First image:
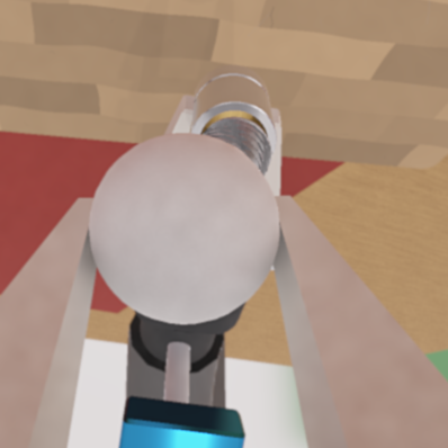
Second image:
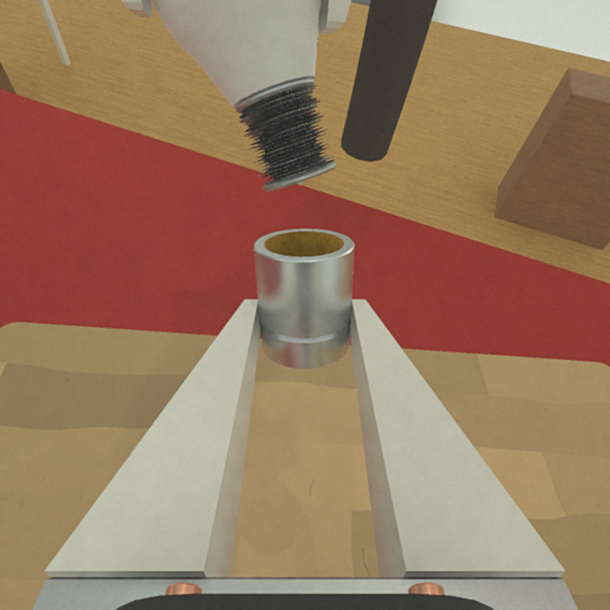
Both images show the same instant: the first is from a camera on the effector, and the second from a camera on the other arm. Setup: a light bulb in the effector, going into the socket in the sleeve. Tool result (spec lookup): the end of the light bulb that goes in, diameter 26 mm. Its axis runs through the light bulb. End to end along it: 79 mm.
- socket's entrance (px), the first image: (233, 142)
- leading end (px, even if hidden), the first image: (236, 150)
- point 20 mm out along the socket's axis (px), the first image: (234, 168)
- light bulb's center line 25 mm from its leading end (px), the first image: (216, 179)
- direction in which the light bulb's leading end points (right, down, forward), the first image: [0.34, -0.43, 0.84]
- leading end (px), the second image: (300, 179)
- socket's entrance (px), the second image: (304, 242)
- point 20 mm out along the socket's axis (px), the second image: (303, 180)
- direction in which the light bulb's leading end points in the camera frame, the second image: [0.31, 0.88, 0.37]
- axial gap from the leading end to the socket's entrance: 19.2 mm
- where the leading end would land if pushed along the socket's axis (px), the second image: (301, 236)
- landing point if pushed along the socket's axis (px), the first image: (234, 125)
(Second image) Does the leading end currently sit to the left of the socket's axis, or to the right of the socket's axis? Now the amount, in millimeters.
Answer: 0.8 mm left
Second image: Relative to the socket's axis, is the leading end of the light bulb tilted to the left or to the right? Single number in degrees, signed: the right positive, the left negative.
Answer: 17
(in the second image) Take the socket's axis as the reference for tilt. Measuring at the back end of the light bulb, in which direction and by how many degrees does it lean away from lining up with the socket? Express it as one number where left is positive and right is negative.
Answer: +17°
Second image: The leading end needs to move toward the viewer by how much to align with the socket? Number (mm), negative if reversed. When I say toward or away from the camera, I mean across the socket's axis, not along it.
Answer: 7.0
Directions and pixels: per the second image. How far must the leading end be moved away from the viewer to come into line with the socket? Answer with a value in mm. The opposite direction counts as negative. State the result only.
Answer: -7.0
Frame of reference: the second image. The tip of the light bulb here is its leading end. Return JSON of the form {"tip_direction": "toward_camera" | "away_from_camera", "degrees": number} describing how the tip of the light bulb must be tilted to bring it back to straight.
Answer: {"tip_direction": "away_from_camera", "degrees": 5}
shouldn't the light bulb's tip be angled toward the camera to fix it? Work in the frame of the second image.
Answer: no
